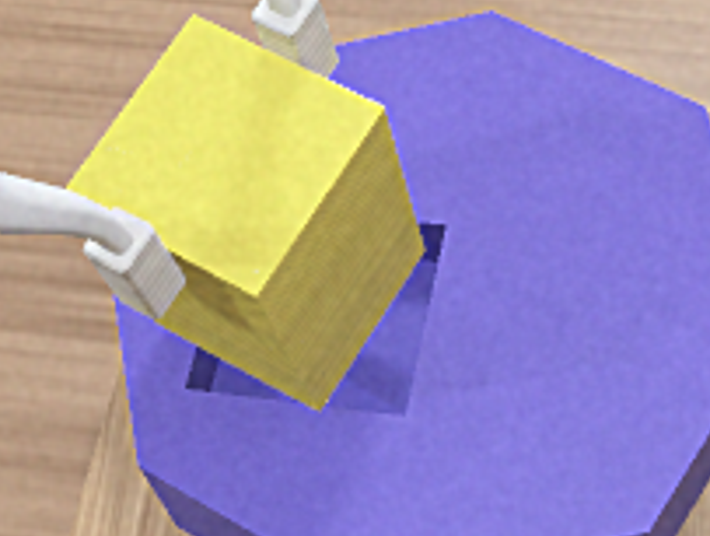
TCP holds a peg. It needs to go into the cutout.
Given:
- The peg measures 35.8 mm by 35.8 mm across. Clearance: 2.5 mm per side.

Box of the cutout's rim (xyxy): [184, 202, 446, 416]
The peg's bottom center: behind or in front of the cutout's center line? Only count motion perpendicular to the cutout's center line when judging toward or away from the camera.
Behind
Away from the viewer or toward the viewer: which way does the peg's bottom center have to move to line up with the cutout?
Toward
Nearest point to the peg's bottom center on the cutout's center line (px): (313, 289)
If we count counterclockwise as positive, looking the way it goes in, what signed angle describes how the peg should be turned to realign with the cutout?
22°
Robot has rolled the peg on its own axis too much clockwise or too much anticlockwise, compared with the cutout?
clockwise
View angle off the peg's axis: 28°
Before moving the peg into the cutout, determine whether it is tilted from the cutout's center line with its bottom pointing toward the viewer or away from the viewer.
Away
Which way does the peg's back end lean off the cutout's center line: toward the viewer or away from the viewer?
Toward
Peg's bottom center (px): (290, 287)
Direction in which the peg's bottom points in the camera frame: [0.07, 0.32, 0.94]
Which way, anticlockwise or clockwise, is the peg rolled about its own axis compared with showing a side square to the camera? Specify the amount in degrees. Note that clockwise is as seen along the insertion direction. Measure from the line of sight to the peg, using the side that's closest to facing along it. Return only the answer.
Anticlockwise, 33°
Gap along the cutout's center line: 0.6 cm
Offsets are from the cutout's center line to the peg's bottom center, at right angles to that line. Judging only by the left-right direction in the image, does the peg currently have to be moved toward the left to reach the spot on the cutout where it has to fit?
No
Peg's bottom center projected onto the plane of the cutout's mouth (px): (296, 303)
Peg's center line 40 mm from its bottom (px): (236, 177)
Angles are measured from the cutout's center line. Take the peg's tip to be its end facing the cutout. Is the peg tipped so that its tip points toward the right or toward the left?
Its tip points toward the right.
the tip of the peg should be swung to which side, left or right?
left
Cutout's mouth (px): (318, 305)
